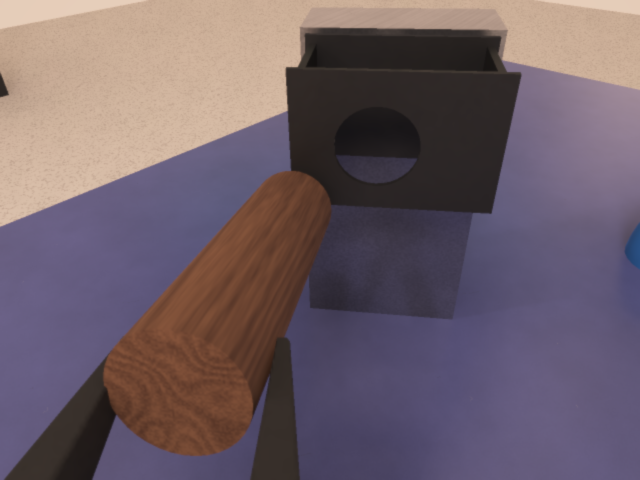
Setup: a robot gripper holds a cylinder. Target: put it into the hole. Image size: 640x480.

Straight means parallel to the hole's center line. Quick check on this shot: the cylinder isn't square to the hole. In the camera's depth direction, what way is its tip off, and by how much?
Away from the camera, 13.0°

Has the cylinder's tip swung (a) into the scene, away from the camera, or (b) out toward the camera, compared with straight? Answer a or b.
a

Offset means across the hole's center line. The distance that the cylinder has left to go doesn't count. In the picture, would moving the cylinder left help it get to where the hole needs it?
No

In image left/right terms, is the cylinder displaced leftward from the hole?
Yes

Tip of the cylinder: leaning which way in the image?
Right

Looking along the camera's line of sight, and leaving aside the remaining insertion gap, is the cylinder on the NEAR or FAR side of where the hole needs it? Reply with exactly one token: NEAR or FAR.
FAR

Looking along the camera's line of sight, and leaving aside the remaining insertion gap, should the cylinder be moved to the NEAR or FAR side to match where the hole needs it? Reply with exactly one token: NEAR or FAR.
NEAR

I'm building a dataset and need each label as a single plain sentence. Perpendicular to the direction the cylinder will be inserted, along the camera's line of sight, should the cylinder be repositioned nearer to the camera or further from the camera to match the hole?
It should be repositioned nearer to the camera.
